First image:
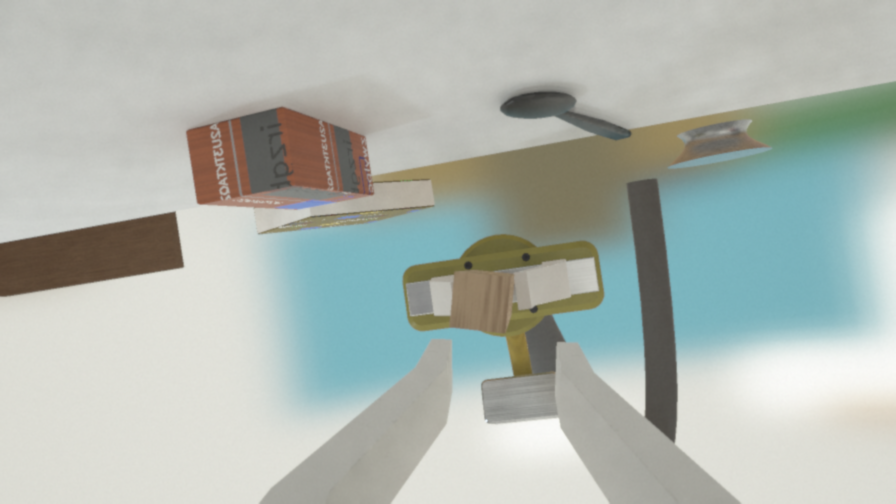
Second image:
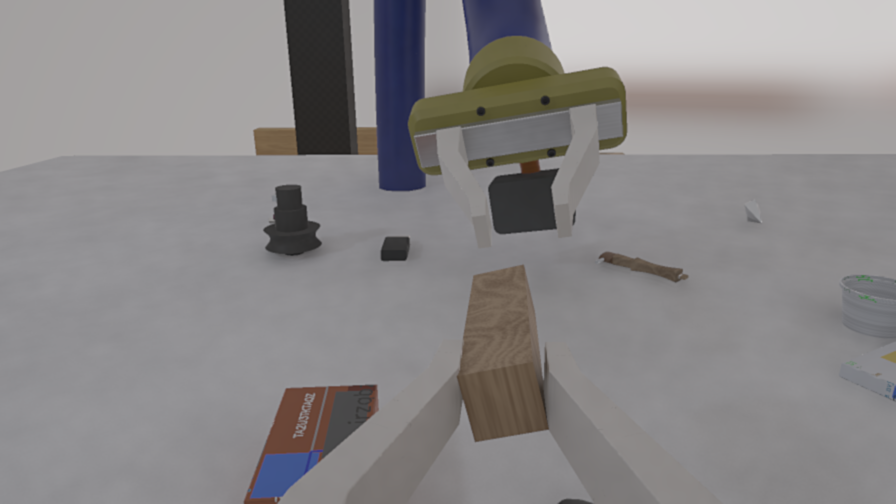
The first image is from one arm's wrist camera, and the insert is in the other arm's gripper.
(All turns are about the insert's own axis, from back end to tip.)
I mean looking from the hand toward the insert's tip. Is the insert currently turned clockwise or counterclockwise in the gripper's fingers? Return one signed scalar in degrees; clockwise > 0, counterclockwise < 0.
-13.6
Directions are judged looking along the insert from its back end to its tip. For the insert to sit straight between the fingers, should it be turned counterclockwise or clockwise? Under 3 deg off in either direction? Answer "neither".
clockwise
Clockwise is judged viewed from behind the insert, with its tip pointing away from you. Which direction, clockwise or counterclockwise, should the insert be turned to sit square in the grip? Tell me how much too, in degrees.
clockwise, 13.6 deg
